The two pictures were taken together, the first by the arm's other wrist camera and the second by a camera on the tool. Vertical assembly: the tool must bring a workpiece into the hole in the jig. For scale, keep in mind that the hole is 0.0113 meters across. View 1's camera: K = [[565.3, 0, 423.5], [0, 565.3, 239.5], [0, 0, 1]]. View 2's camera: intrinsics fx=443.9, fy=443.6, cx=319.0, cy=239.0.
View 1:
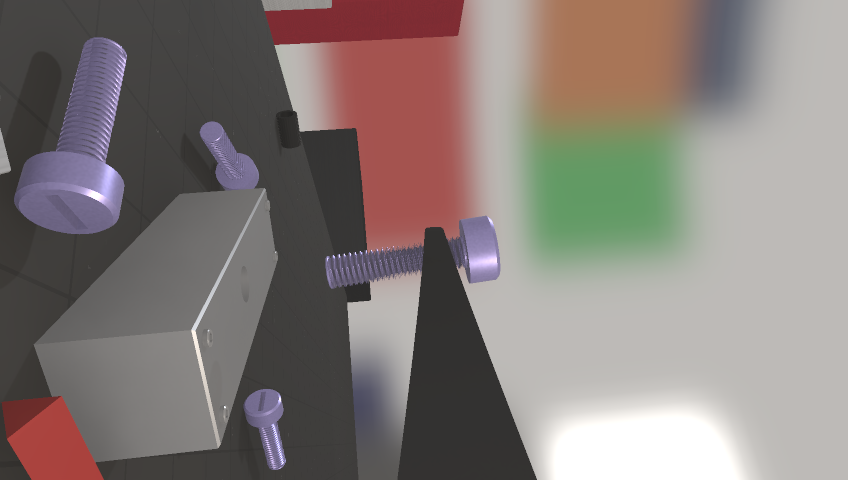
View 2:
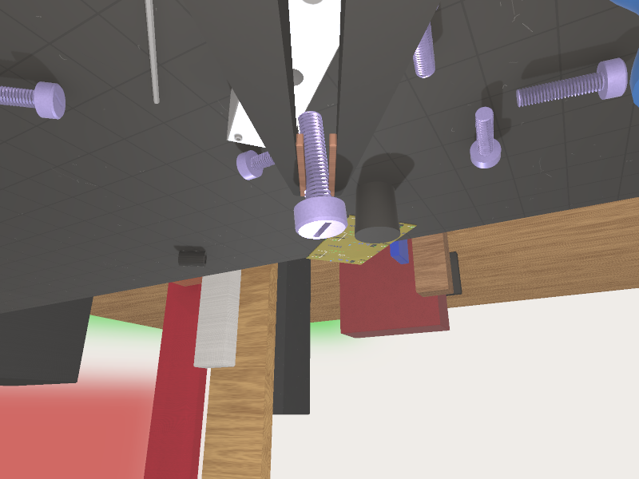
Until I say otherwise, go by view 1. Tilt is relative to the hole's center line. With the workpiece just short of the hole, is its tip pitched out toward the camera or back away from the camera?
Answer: Back away from the camera
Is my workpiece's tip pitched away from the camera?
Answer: Yes.
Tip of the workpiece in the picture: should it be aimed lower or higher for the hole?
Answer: higher
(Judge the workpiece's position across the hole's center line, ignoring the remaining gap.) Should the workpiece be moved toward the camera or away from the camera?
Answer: away from the camera
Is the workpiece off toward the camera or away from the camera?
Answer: toward the camera
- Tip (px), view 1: (328, 272)
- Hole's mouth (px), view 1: (245, 284)
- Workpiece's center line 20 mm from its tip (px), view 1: (396, 262)
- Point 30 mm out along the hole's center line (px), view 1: (343, 275)
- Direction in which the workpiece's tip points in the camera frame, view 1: [-0.99, 0.15, -0.02]
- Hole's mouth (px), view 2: (290, 77)
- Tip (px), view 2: (309, 118)
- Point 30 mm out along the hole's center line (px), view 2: (289, 135)
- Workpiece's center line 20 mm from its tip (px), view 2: (314, 161)
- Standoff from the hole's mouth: 26.4 mm
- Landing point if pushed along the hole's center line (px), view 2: (310, 66)
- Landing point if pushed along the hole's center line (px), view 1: (236, 280)
